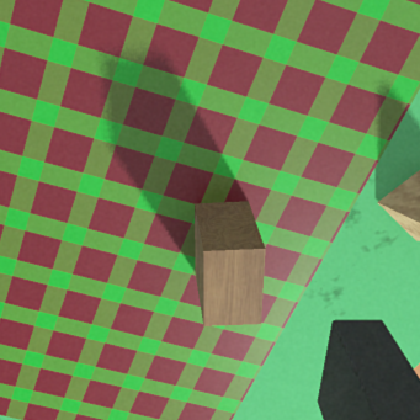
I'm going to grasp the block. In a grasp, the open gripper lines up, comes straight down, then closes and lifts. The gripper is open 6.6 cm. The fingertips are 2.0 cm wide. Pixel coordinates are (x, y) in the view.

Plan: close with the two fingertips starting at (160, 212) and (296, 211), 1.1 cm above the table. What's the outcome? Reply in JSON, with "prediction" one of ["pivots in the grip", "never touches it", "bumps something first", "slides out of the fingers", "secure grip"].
{"prediction": "secure grip"}
